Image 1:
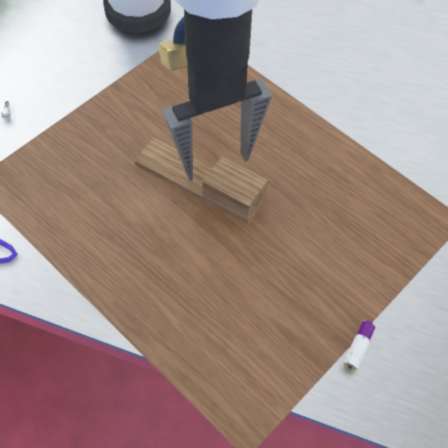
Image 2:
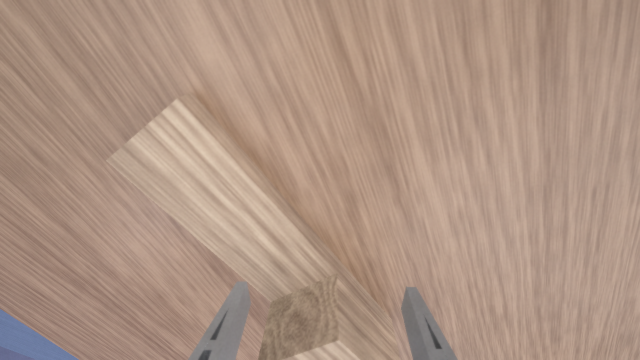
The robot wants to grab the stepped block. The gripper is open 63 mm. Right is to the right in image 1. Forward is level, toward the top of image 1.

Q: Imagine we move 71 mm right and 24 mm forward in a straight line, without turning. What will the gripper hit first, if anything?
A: The stepped block
